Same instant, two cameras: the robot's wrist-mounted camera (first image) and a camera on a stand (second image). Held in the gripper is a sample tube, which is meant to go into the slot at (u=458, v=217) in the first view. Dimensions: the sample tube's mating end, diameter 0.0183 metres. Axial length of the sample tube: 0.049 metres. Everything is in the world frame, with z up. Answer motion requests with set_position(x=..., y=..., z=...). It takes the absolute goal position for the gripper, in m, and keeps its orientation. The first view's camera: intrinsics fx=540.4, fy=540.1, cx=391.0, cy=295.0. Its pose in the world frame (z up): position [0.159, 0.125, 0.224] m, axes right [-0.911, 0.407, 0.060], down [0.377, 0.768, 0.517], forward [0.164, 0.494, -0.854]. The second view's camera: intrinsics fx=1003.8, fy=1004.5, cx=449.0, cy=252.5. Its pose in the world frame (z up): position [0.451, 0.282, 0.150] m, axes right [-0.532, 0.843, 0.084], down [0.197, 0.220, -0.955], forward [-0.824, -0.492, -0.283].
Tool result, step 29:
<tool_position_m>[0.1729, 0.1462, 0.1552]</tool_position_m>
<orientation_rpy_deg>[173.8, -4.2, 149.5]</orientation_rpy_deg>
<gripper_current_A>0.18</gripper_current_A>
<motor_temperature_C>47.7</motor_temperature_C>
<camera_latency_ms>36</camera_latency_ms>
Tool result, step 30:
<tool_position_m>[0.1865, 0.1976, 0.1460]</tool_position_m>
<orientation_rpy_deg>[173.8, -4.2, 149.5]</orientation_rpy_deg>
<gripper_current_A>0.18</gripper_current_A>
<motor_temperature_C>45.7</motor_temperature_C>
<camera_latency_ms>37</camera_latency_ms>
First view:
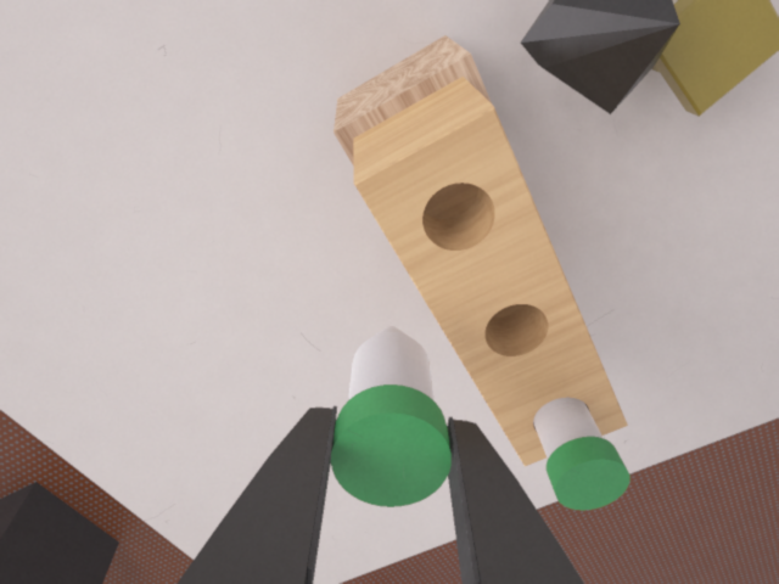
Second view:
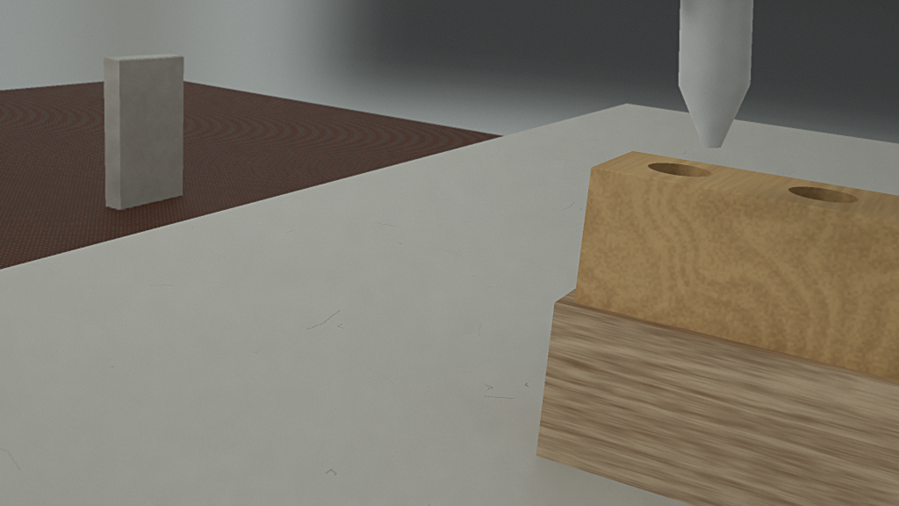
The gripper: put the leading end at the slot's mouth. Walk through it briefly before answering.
Now at [0.1865, 0.1976, 0.1460]
Move by [-0.0279, -0.0171, -0.0130]
x: 0.1865 - 0.0279 = 0.1586
y: 0.1976 - 0.0171 = 0.1805
z: 0.1460 - 0.0130 = 0.1330
Answer: set_position(x=0.1586, y=0.1805, z=0.1330)
